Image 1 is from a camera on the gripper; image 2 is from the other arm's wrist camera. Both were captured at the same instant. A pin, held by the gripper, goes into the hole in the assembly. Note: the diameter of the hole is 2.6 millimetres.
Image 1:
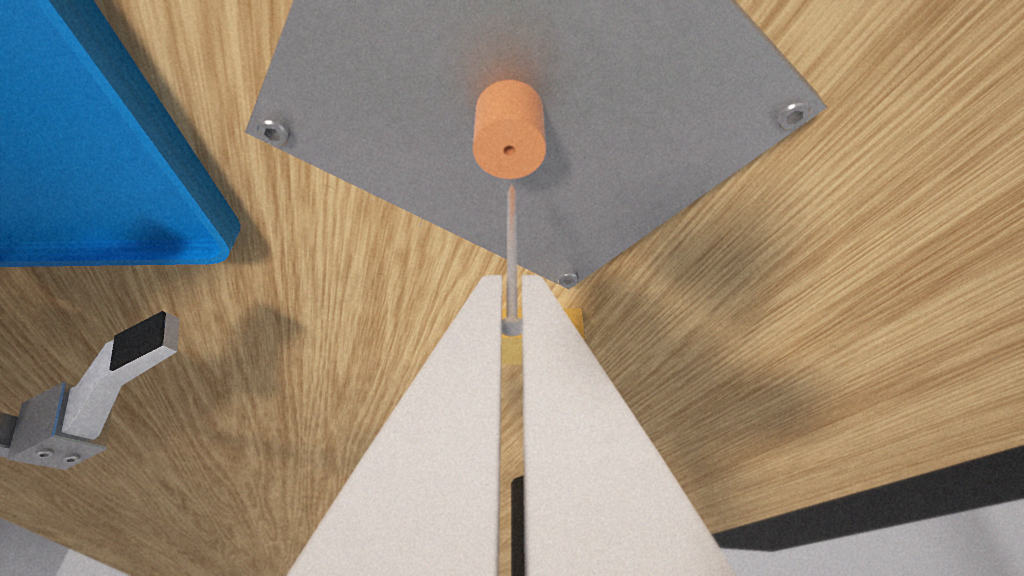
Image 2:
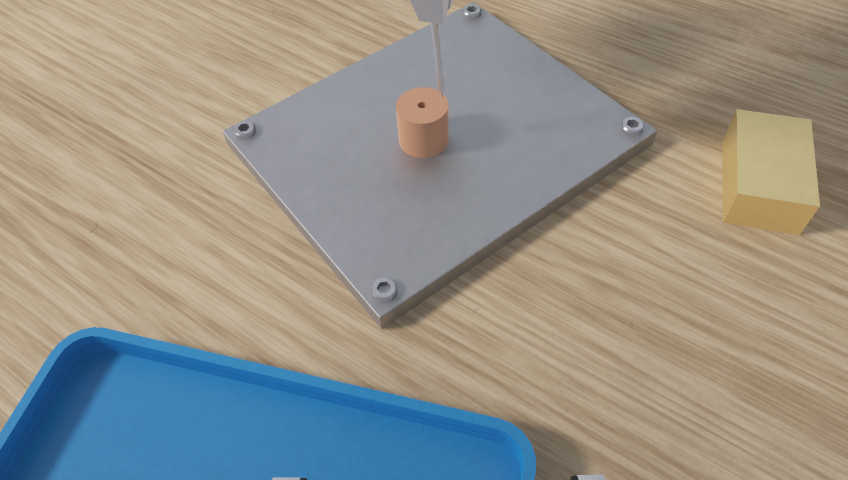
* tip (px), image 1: (511, 185)
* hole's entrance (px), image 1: (509, 150)
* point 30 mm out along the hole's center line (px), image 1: (508, 259)
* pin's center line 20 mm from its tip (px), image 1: (511, 250)
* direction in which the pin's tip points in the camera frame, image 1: [0.00, -0.75, 0.66]
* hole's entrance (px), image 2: (421, 105)
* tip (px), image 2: (442, 96)
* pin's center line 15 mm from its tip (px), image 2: (437, 53)
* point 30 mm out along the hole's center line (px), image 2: (417, 16)
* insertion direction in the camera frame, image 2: [0.05, 0.59, 0.81]
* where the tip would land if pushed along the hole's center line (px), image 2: (442, 107)
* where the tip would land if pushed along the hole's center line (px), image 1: (511, 173)

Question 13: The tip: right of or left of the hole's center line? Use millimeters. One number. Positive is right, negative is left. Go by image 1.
0.5

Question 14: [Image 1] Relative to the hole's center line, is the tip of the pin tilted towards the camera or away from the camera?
away

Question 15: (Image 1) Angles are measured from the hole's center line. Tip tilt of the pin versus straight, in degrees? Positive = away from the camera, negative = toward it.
+4.1°

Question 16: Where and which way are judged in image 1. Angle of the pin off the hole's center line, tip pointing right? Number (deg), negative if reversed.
0.0

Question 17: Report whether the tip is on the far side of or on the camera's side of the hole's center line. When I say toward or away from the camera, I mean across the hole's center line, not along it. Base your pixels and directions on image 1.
far side

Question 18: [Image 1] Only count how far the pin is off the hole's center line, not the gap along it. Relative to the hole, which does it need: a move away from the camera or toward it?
toward

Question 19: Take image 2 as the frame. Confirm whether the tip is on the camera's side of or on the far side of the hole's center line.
camera's side

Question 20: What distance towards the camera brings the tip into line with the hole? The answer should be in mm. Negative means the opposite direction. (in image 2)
-1.2

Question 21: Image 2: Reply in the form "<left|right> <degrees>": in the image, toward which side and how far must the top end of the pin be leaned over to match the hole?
right 4.0

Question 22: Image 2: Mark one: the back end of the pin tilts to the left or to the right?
left
